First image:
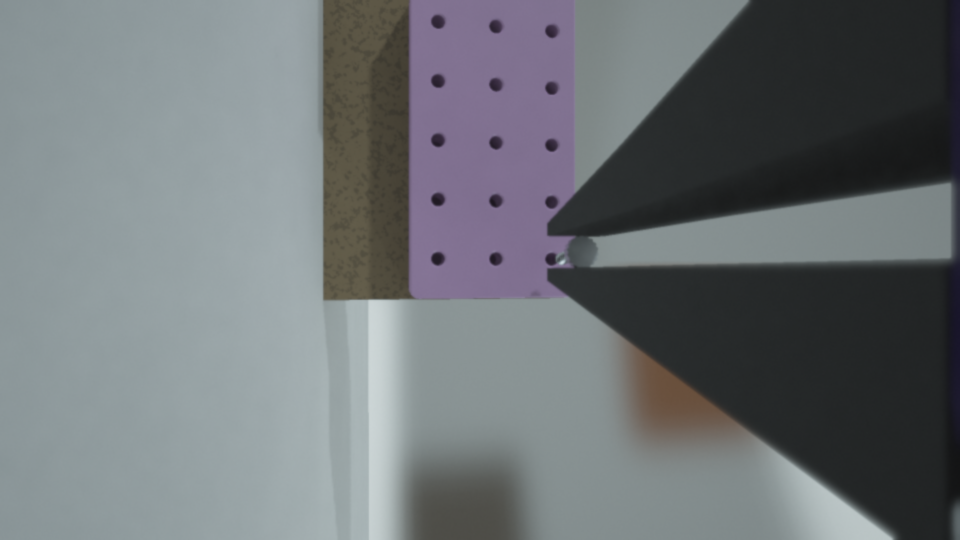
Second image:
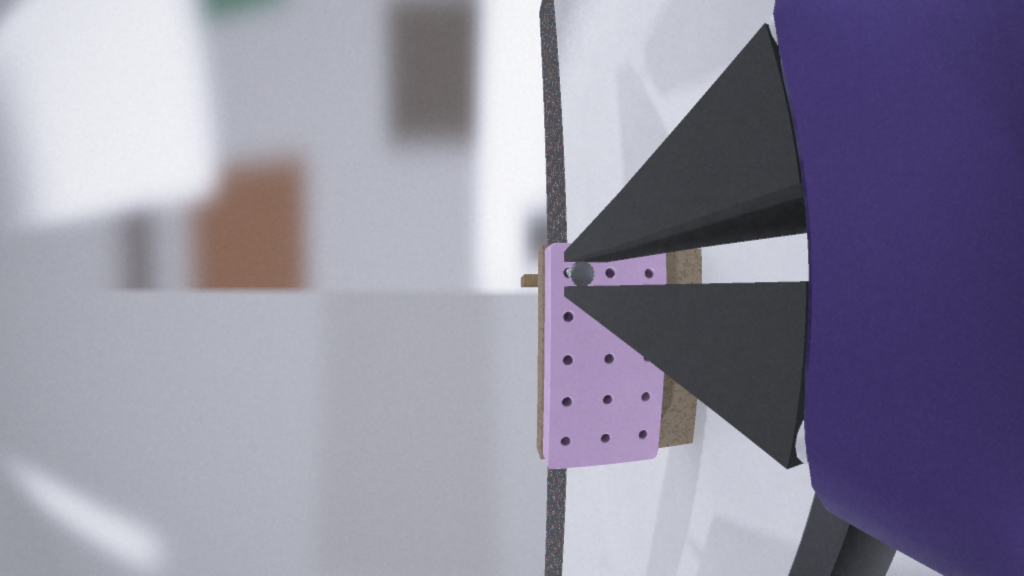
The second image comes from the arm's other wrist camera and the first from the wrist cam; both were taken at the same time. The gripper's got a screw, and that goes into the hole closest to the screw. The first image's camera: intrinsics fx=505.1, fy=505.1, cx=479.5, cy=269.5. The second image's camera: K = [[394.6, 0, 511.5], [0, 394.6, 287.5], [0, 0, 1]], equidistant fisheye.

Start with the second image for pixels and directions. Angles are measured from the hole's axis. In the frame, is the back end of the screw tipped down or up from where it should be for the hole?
down
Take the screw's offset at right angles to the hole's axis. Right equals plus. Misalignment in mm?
-0.8 mm
